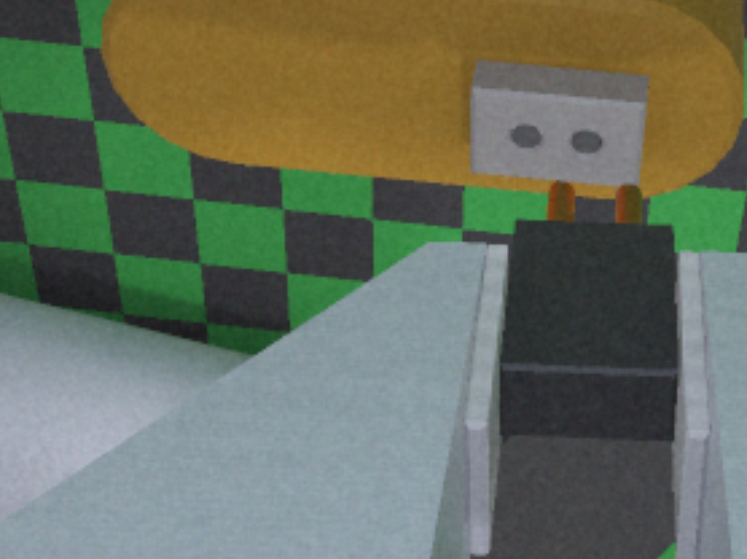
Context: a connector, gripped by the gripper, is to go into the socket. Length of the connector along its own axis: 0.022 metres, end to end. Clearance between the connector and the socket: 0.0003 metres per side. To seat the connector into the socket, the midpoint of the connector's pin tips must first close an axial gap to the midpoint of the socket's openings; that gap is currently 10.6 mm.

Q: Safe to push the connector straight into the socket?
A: Not yet. Swing the connector's back end 2 deg left and 6 deg away from the camera, pivoting on its leading end. Roll it 2 deg clockwise, as seen from its back end. Move the connector 4 mm left and 5 mm away from the camera. Then guide it straight in.
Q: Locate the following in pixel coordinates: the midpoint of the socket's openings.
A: (555, 141)
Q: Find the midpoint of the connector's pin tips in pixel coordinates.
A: (595, 193)
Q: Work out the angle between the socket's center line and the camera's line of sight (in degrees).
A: 41 deg
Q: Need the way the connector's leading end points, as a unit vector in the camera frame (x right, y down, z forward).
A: [0.03, -0.49, 0.87]
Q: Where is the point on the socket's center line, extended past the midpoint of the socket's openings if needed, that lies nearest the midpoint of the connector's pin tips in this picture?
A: (543, 230)
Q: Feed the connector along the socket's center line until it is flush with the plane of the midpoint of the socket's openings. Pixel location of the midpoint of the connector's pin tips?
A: (604, 105)
